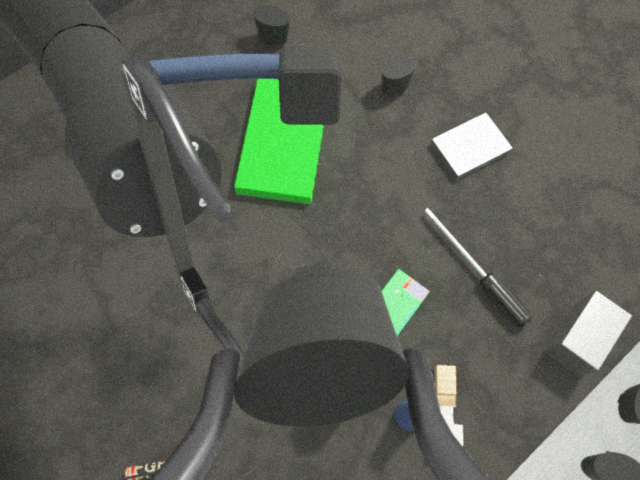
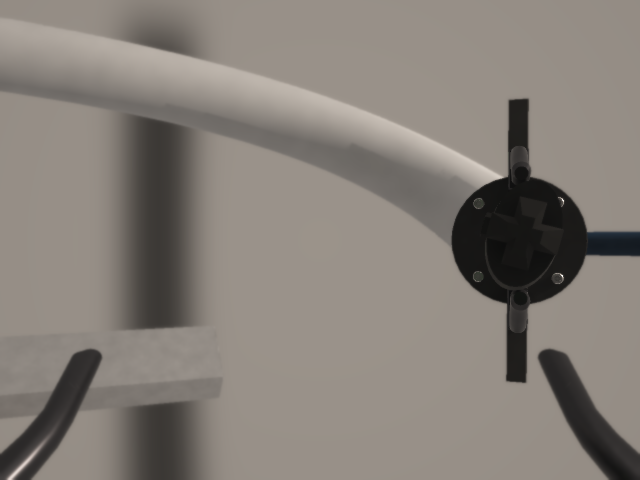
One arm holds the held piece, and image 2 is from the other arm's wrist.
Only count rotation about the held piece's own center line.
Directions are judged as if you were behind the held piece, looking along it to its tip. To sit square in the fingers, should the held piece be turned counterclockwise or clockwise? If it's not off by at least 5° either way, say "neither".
clockwise
